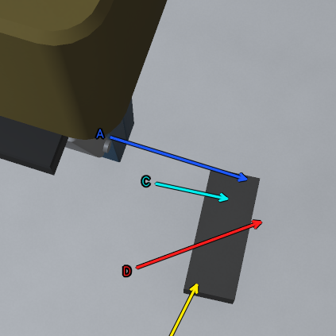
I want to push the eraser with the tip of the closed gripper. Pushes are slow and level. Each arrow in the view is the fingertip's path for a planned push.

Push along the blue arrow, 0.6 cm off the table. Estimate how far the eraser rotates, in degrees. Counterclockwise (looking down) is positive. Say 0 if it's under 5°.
-35
